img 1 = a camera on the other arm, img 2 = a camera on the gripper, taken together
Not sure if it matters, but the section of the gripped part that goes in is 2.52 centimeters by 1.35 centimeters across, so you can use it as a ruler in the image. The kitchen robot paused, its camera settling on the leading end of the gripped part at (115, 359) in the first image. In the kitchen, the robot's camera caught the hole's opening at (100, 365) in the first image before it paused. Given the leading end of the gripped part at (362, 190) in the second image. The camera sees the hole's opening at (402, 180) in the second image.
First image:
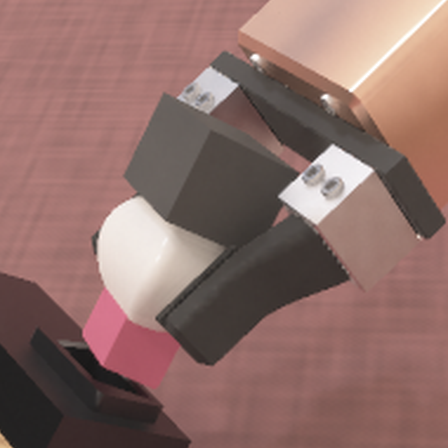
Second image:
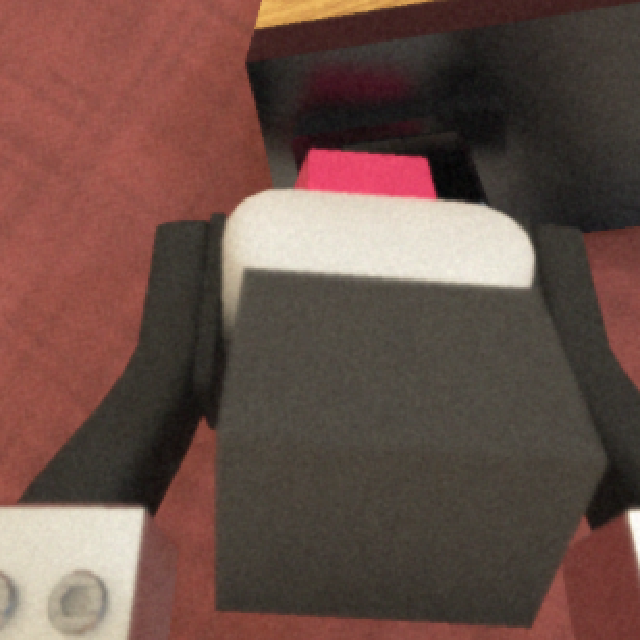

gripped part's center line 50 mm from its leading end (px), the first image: (211, 170)
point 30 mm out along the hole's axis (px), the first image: (156, 259)
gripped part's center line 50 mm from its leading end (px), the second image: (384, 452)
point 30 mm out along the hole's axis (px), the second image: (422, 299)
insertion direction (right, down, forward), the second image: [0.01, -0.56, 0.83]
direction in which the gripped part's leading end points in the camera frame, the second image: [0.01, -0.55, 0.84]
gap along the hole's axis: 5 mm
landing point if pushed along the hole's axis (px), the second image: (361, 173)
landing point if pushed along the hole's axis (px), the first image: (106, 377)
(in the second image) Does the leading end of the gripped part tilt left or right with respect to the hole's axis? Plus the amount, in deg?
0 degrees
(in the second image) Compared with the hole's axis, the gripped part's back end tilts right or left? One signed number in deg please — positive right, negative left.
0
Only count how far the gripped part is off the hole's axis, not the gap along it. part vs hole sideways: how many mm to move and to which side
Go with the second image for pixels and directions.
6 mm, right
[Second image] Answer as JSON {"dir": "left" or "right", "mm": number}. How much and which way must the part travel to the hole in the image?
{"dir": "right", "mm": 6}
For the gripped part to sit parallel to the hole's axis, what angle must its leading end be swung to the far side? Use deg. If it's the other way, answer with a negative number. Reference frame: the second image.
-1
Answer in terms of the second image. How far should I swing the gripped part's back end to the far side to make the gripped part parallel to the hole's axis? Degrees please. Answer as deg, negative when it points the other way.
1
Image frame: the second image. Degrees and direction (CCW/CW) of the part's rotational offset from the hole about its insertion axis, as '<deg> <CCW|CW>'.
14 CW
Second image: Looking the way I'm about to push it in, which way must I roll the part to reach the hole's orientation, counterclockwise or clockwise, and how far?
Counterclockwise, 14°.
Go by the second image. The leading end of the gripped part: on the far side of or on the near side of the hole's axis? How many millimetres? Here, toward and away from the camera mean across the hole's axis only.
near side, 2 mm
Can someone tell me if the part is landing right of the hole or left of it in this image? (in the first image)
It's landing right of it.
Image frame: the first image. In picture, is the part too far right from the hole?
Yes
